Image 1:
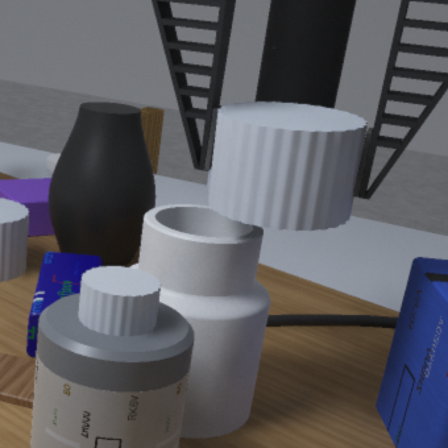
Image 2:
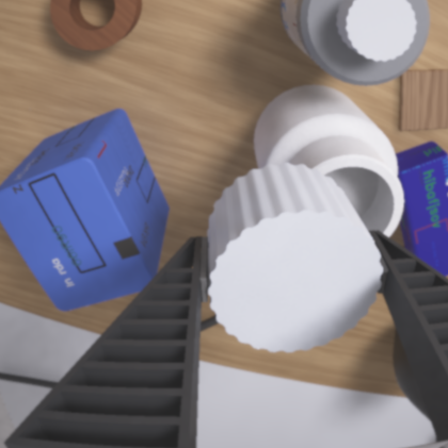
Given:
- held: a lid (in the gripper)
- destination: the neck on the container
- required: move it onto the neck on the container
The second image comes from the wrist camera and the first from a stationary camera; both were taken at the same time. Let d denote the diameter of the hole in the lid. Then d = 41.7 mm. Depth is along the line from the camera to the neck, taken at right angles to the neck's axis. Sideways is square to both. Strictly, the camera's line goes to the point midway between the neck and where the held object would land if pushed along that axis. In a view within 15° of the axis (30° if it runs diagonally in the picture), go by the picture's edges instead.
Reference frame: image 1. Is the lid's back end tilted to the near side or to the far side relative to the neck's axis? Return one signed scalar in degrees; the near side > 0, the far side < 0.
1
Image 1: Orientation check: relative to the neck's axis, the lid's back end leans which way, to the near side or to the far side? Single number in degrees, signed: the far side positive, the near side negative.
-1
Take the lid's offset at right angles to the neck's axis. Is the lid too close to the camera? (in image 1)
Yes.
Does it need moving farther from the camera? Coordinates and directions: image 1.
Yes.
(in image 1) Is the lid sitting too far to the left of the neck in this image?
No
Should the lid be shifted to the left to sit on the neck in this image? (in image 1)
Yes
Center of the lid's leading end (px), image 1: (277, 207)
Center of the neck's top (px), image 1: (203, 221)
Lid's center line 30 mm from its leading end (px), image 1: (291, 115)
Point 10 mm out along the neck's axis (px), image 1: (207, 192)
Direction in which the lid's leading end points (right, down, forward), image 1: [-0.04, 0.91, 0.41]
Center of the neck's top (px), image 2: (347, 212)
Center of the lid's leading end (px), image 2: (281, 231)
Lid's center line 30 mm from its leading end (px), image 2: (297, 288)
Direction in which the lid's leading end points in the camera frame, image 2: [-0.04, -0.44, 0.89]
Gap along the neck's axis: 9.1 mm
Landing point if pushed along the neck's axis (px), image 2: (277, 216)
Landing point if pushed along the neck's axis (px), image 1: (273, 234)
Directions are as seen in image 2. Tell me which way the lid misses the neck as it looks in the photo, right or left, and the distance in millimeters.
Left, 22.3 millimeters
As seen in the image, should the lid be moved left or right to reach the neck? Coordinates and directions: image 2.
Right
